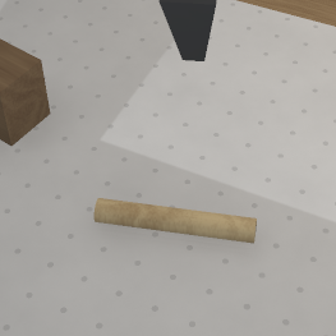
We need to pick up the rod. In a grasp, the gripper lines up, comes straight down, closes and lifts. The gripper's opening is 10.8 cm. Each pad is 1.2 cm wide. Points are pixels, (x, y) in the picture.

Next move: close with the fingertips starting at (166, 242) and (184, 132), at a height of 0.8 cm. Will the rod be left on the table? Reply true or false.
false
